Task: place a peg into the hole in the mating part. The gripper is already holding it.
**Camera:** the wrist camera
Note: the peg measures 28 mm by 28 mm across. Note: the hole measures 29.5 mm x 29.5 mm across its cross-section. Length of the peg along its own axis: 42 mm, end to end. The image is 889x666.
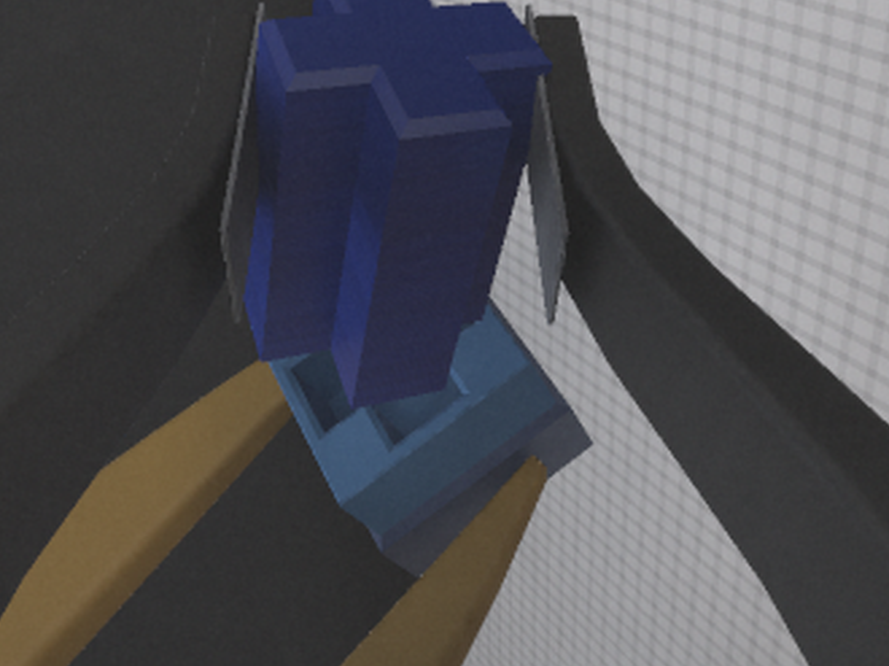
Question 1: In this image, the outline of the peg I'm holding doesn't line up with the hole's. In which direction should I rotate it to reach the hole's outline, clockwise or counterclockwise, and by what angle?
Counterclockwise, 9.5°.
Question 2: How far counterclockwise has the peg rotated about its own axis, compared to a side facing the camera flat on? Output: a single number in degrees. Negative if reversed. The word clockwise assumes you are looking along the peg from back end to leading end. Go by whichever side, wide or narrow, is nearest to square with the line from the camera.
+25.2
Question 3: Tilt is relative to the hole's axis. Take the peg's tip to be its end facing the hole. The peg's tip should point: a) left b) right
b
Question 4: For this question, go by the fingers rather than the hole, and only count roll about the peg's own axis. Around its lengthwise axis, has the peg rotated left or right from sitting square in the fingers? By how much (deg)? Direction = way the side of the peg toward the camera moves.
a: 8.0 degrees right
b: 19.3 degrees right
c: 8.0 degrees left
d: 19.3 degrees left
b
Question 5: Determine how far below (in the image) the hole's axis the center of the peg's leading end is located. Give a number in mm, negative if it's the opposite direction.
+11
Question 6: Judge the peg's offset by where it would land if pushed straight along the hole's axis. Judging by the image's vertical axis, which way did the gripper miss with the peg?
Down
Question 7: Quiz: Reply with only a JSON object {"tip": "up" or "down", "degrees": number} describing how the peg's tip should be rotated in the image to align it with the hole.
{"tip": "up", "degrees": 15.6}
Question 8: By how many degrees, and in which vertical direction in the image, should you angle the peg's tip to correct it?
15.6° up
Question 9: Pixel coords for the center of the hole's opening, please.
(380, 342)
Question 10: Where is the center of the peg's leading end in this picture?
(360, 310)
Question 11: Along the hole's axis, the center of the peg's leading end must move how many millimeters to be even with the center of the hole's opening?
36 mm
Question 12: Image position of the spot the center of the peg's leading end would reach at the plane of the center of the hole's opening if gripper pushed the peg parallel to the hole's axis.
(445, 406)
